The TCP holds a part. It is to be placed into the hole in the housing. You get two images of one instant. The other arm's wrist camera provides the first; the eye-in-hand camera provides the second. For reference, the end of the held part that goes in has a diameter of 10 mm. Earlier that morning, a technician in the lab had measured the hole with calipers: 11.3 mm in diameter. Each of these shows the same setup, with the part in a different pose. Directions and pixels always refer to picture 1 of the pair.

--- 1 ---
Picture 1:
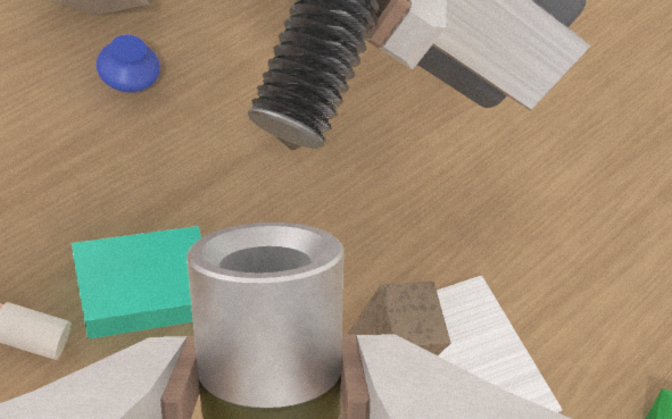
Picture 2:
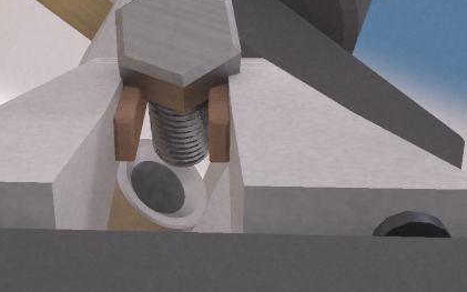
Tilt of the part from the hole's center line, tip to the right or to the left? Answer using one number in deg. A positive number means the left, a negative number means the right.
+25
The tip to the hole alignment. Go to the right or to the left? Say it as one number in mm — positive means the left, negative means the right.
+3
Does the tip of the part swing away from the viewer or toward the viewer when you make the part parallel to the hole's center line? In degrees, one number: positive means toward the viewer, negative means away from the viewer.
-24
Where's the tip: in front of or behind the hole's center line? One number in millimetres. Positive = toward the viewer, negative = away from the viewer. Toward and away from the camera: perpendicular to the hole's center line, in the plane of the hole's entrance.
-4
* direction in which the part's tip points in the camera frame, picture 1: [-0.39, 0.91, 0.10]
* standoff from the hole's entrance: 13 mm

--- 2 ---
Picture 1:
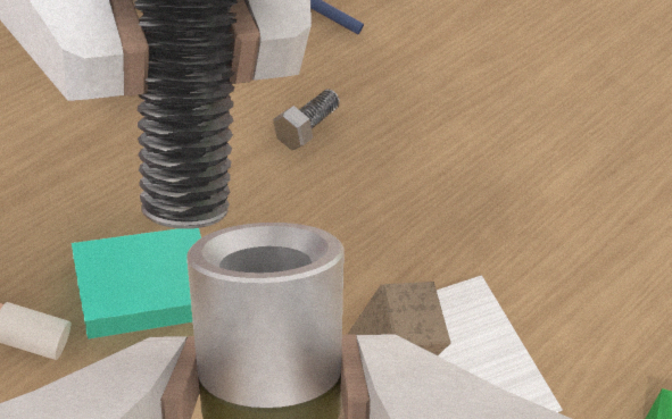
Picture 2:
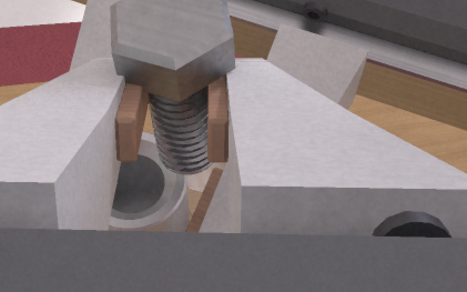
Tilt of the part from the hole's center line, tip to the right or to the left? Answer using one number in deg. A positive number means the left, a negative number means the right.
+6
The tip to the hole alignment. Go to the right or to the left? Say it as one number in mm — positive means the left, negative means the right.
-9
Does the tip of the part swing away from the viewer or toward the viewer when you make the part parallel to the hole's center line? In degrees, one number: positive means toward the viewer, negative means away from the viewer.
+6
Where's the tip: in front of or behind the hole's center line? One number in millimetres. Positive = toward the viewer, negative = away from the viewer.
+4
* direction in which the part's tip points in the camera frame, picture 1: [-0.04, 0.82, 0.56]
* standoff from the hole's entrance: 7 mm

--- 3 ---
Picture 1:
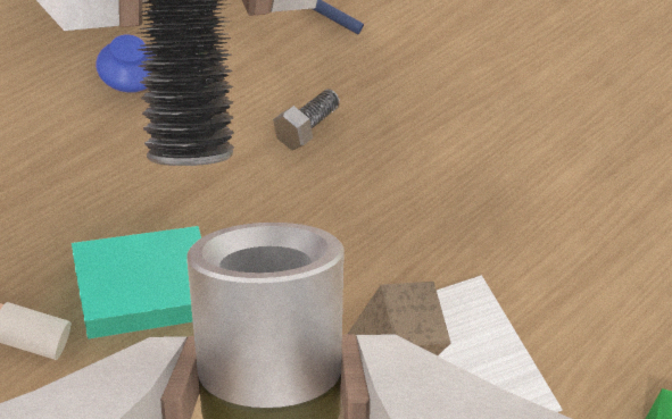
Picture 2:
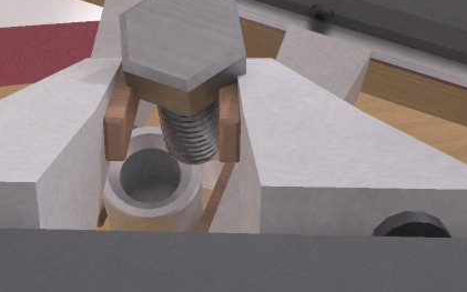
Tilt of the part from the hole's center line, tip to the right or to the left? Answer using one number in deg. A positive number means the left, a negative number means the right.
+2
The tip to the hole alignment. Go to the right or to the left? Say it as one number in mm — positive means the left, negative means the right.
-8
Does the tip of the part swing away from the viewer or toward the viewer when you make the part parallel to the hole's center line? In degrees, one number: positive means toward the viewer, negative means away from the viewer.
-3
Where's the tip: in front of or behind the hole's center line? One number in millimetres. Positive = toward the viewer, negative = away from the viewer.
+2
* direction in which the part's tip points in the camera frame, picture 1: [0.03, 0.90, 0.44]
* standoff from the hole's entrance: 12 mm

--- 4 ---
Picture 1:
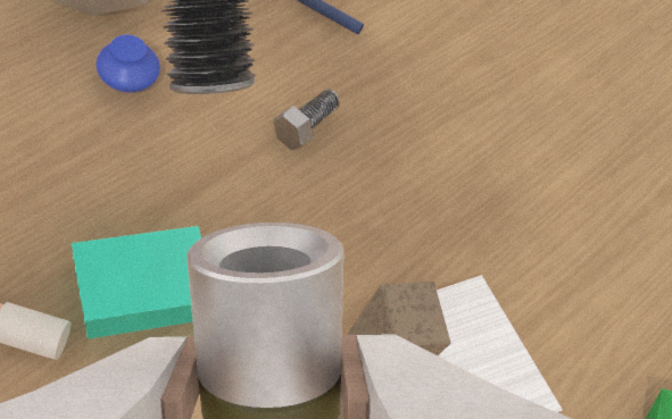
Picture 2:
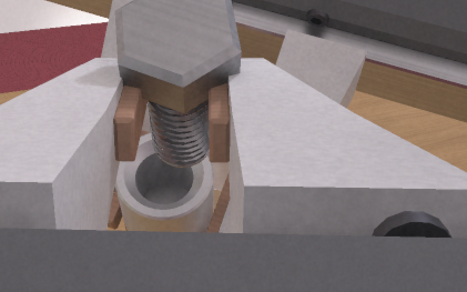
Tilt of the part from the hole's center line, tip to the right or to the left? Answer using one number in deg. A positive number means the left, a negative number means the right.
0
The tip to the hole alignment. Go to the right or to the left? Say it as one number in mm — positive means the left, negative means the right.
-5
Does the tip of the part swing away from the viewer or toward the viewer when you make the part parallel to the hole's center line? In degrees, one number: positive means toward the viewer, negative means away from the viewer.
0
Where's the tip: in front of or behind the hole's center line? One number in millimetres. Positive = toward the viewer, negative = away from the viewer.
-3
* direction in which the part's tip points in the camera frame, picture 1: [0.06, 0.87, 0.48]
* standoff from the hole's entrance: 18 mm

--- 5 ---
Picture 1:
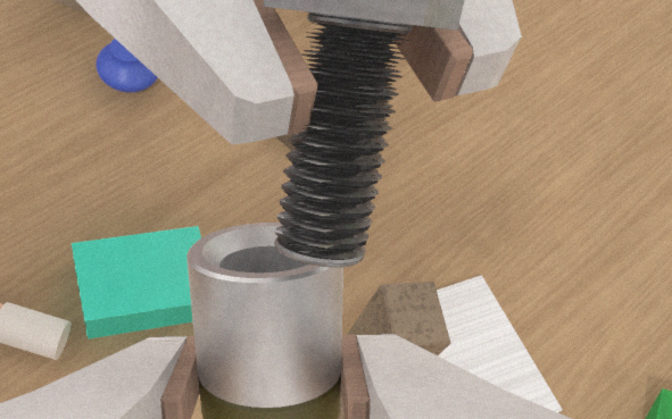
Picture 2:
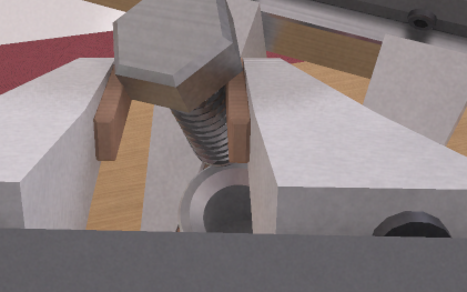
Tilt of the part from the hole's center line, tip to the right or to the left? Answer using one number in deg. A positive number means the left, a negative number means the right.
+10
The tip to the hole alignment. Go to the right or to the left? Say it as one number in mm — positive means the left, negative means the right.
+6
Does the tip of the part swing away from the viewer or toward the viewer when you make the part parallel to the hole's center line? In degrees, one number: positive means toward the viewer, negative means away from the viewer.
-4
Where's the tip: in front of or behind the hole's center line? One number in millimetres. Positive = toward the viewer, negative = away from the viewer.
+9
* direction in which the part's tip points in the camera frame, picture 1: [-0.11, 0.89, 0.44]
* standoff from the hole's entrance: 3 mm

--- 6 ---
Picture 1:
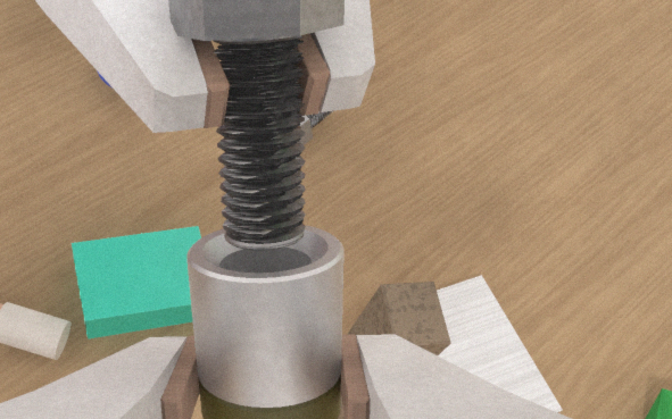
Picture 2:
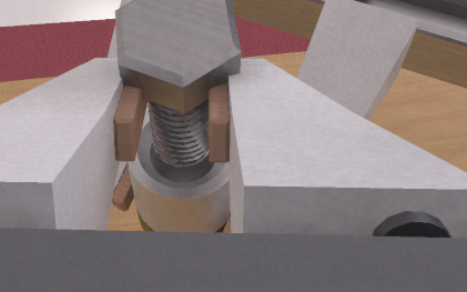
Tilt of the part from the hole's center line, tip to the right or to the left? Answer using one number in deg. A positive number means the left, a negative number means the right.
0
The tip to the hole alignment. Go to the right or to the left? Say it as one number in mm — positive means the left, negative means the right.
0
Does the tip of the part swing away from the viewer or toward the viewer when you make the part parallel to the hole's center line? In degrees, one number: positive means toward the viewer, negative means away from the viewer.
0
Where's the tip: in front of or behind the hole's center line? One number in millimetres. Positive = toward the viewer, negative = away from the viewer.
0
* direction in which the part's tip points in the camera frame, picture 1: [0.06, 0.87, 0.48]
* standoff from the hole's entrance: 1 mm
